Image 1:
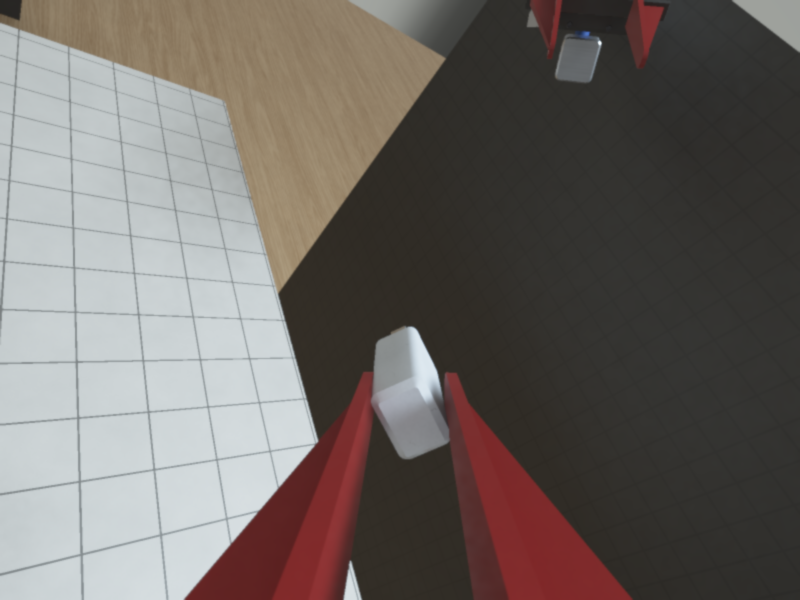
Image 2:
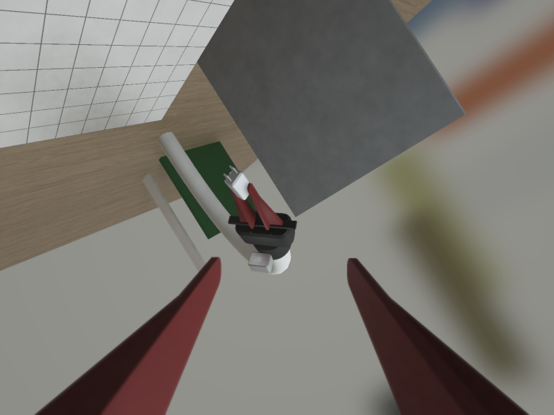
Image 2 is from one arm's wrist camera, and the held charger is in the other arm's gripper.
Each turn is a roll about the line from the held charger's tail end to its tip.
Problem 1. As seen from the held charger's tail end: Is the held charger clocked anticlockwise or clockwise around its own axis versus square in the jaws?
Anticlockwise

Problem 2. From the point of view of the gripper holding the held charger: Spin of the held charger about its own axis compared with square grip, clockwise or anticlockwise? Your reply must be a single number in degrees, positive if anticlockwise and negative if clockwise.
25

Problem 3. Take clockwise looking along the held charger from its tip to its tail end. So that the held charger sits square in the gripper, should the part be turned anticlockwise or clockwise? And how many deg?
Anticlockwise, 25°

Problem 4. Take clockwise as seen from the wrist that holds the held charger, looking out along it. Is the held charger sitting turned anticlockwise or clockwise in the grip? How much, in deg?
Anticlockwise, 25°
